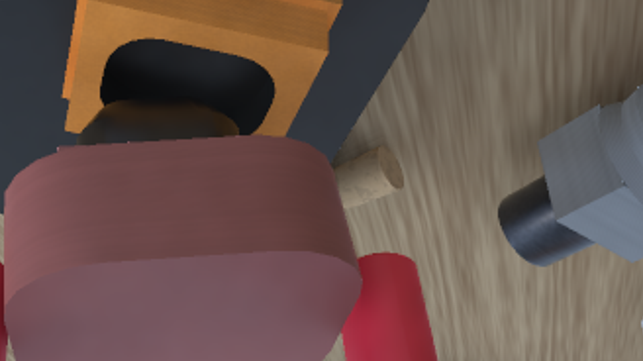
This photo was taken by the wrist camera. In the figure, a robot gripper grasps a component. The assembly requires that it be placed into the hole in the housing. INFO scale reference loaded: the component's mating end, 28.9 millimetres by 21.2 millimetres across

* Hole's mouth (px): (185, 94)
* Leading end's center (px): (153, 126)
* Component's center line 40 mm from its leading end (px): (178, 326)
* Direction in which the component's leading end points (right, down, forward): [-0.08, -0.84, 0.54]
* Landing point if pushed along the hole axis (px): (157, 98)
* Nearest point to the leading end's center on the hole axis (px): (183, 123)

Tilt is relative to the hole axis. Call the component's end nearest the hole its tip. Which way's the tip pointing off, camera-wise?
Toward the camera.

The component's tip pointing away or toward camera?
toward

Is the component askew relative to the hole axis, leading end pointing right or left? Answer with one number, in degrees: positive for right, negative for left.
-11

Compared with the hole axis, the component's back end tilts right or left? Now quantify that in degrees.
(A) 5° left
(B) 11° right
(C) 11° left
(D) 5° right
B

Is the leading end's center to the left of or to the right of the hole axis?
Left

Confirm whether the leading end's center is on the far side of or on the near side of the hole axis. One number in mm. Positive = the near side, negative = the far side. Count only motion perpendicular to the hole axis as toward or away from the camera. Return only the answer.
-2

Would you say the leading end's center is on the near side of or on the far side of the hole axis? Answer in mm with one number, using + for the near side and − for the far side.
-2

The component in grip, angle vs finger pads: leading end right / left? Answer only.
Left

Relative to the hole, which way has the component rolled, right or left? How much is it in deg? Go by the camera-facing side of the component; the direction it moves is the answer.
Left, 10°

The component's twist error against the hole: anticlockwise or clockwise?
The twist error is anticlockwise.
